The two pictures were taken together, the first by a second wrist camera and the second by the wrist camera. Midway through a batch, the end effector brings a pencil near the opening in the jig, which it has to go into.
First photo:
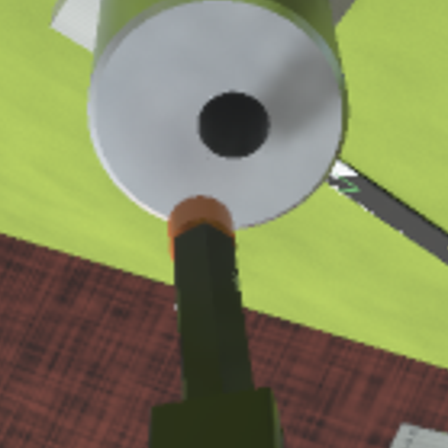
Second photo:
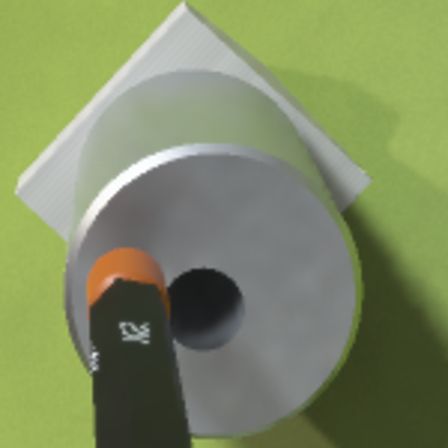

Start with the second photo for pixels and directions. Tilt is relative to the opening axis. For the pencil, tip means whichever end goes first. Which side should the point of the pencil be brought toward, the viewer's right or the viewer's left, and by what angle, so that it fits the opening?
The viewer's right, 2°
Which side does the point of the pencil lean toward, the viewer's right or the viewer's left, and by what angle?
The viewer's left, 2°
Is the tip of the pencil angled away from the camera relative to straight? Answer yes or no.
no
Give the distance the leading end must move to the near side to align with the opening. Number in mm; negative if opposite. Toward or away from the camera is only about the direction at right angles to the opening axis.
-6.8
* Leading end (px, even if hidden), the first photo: (200, 222)
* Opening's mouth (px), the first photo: (233, 125)
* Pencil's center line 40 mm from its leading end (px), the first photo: (216, 377)
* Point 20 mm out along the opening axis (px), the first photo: (237, 194)
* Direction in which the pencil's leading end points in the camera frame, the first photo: [-0.11, -0.55, 0.83]
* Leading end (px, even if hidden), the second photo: (125, 282)
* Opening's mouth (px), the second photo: (203, 309)
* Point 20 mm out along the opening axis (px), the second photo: (214, 379)
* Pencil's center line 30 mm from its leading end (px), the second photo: (140, 412)
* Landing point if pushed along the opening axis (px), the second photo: (125, 257)
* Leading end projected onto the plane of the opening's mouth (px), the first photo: (199, 191)
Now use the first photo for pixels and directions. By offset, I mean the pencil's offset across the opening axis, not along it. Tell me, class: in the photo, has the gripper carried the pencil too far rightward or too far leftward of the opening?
It has carried it too far leftward.
